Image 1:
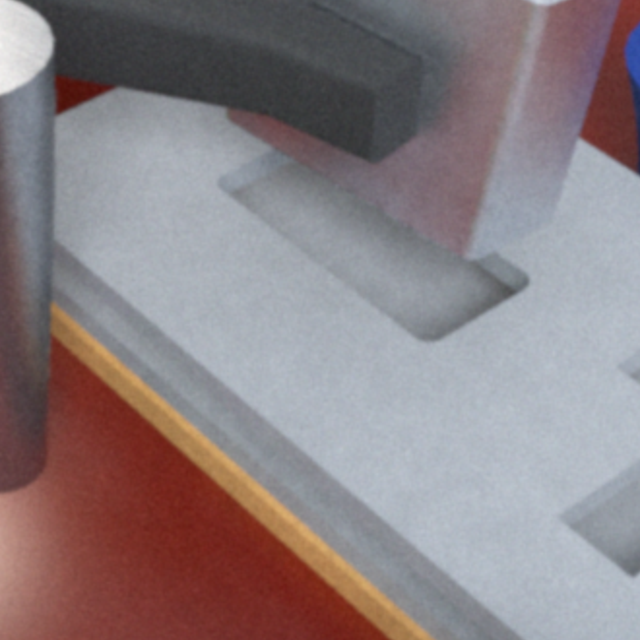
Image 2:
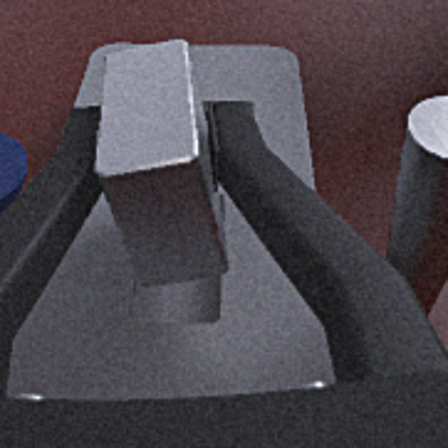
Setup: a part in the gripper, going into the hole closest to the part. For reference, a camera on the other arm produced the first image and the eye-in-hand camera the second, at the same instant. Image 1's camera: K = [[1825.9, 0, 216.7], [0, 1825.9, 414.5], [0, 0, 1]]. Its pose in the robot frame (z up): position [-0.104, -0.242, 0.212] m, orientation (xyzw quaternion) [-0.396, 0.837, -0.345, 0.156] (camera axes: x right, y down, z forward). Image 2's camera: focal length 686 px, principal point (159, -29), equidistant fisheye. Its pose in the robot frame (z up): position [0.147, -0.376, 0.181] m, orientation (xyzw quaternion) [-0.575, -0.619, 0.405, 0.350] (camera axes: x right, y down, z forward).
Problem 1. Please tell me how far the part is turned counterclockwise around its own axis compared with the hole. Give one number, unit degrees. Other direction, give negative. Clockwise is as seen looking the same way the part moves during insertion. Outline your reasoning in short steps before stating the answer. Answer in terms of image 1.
Across its leading end, its midline runs from (269, 101) to (512, 240)
Matched to the hole, that would run from (281, 97) to (500, 246)
So it's rolled about 7° counterclockwise
So: +7
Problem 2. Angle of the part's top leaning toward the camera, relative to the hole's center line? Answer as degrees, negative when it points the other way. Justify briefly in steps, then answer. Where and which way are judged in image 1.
Leading end at (385, 168)
20 mm back along its center line: (418, 32)
If it were straight, that would be at (398, 42)
The difference has a component of 13.7 px away from the camera
At about 4.45 px/mm, that's 13.7 / 4.45 = 3.1 mm
Its top leans asin(3.1 / 20) = 9° that way, so its leading end points toward the camera
So: -9
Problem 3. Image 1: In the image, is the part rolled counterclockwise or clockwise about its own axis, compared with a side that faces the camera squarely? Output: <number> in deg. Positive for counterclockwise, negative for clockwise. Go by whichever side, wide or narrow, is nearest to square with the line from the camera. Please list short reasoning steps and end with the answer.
Across its leading end, its midline runs from (269, 101) to (512, 240)
Square to the camera, that would run from (232, 133) to (541, 203)
So it's rolled about 32° clockwise
So: -32
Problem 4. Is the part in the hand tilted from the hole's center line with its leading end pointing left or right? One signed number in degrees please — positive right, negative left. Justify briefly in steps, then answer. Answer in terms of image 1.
Leading end at (385, 168)
20 mm back along its center line: (418, 32)
If it were straight, that would be at (398, 42)
The difference has a component of 18.9 px right
At about 7.9 px/mm, that's 18.9 / 7.9 = 2.4 mm
Its top leans asin(2.4 / 20) = 7° that way, so its leading end points left
So: -7
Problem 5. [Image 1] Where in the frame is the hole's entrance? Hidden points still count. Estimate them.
(369, 230)
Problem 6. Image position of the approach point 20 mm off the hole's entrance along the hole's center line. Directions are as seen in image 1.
(380, 112)
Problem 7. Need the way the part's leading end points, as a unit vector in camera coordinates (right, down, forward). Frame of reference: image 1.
[-0.15, 0.78, 0.60]
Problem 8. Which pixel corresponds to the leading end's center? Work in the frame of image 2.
(180, 213)
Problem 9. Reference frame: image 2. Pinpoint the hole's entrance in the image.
(181, 251)
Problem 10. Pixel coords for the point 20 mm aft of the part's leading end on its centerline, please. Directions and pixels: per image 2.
(162, 153)
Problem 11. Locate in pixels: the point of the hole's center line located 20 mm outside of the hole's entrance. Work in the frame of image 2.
(180, 195)
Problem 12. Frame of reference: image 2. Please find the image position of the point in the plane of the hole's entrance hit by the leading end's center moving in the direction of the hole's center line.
(181, 246)
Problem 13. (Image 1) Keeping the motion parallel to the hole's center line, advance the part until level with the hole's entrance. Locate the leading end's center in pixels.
(379, 236)
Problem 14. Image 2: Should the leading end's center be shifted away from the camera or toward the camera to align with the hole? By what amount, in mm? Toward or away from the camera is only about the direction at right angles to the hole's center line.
1.9 mm toward
